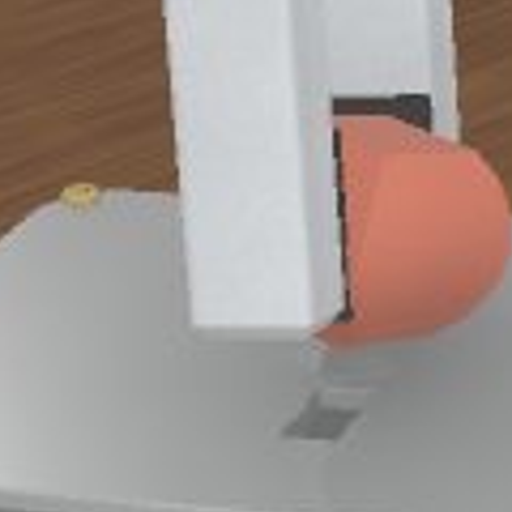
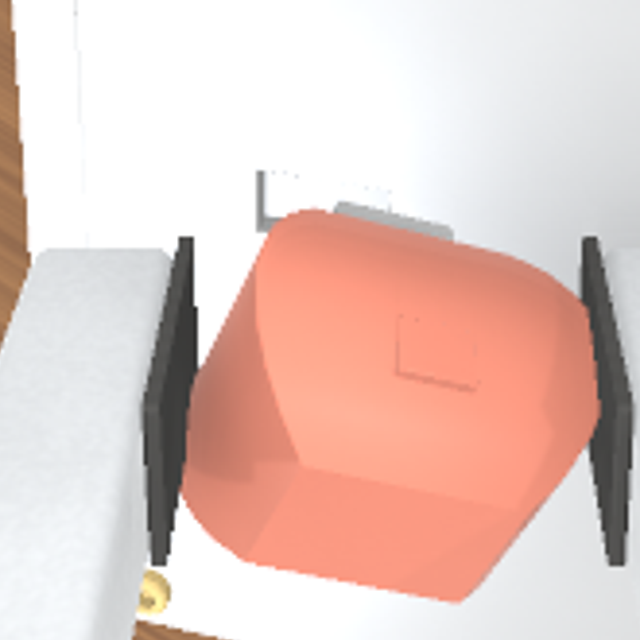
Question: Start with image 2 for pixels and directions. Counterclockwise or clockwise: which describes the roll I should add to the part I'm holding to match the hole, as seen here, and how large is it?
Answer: Counterclockwise, 20.3°.

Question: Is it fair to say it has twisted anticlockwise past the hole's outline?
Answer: No

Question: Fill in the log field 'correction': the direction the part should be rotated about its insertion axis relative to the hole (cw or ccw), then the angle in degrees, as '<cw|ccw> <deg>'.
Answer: ccw 20.3

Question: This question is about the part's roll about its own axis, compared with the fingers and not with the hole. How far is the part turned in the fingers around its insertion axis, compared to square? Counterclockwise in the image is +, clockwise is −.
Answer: -20.3°

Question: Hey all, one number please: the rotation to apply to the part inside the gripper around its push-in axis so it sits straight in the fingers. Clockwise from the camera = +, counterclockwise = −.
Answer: -20.3°

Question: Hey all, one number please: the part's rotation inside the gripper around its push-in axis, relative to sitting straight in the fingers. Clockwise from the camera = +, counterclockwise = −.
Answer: 20.3°

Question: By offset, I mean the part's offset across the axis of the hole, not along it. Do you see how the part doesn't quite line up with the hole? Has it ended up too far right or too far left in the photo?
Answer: It's ended up too far right.

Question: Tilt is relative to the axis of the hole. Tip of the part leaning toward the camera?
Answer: Yes

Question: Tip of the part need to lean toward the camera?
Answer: No

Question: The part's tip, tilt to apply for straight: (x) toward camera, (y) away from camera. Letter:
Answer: y

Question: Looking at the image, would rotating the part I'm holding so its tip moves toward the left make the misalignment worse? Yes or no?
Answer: Yes

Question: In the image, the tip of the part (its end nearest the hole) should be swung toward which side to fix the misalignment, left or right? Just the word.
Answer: right

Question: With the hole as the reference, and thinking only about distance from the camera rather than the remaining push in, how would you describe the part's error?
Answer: Closer to the camera than the target
